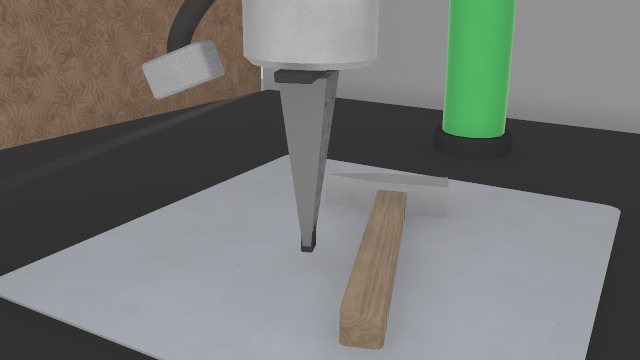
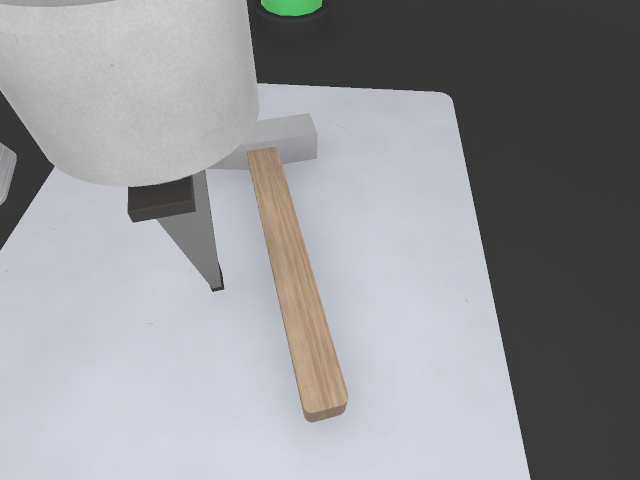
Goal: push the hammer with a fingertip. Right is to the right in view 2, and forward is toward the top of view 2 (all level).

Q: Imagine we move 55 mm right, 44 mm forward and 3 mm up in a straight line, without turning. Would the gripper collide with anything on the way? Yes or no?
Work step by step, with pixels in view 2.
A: Path of the gripper's tip: [217, 282] to [305, 224]
Height above the table: 11 mm to 14 mm
After 35 mm, a finger hits the hammer at [266, 237].
Answer: Yes
